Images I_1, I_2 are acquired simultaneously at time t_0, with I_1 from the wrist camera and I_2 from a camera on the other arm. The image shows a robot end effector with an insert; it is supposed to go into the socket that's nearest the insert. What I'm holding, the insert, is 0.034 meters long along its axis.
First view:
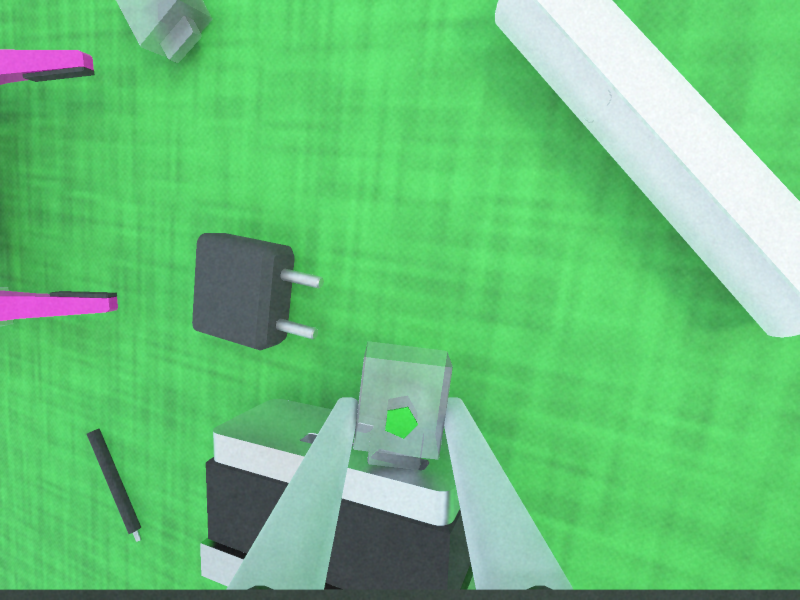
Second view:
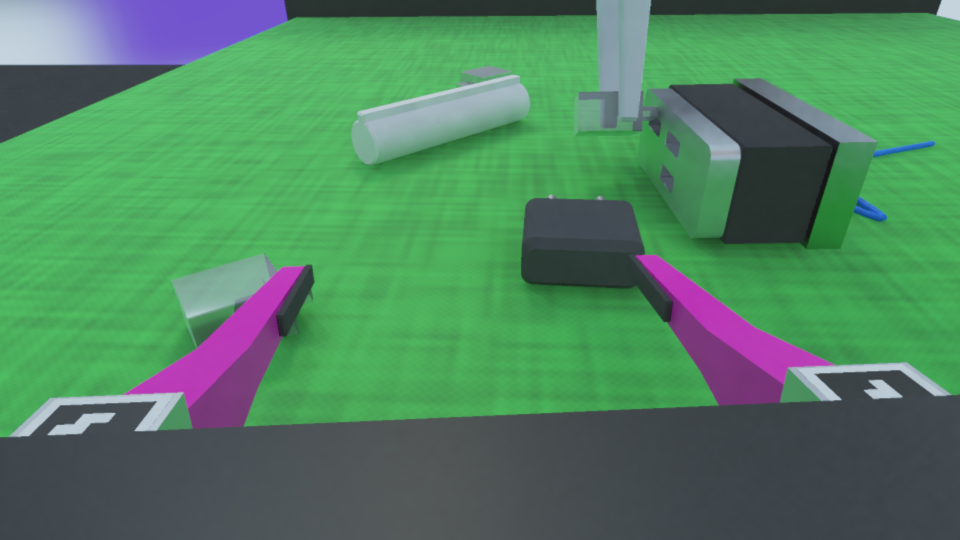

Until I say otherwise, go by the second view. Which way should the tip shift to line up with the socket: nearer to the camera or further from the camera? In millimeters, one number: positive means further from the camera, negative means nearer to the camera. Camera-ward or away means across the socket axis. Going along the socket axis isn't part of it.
+1

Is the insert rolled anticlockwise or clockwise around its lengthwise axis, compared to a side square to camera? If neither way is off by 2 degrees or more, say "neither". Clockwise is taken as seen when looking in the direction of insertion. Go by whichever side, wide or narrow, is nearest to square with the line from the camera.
Anticlockwise

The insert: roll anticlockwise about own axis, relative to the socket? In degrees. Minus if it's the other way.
+23

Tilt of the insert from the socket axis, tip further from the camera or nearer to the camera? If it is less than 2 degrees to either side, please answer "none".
Nearer
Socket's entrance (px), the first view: (399, 459)
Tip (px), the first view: (393, 463)
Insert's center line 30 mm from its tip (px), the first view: (406, 366)
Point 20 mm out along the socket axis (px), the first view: (402, 396)
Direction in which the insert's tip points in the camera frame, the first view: [-0.13, 0.98, 0.17]
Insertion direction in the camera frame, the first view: [-0.03, 0.99, 0.16]
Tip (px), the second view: (654, 113)
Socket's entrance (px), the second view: (654, 124)
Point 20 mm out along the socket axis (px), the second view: (609, 125)
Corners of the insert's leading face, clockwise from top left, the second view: (651, 111), (658, 106), (657, 116), (650, 120)
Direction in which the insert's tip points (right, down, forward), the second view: [1.00, 0.00, -0.09]
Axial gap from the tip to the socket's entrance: 1 mm
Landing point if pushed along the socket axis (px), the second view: (656, 113)
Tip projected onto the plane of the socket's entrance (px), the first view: (393, 466)

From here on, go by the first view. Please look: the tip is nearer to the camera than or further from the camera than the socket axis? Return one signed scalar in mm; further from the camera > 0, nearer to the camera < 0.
-4

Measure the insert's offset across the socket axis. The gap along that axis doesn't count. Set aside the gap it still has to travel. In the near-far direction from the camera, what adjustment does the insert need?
Move it farther from the camera.
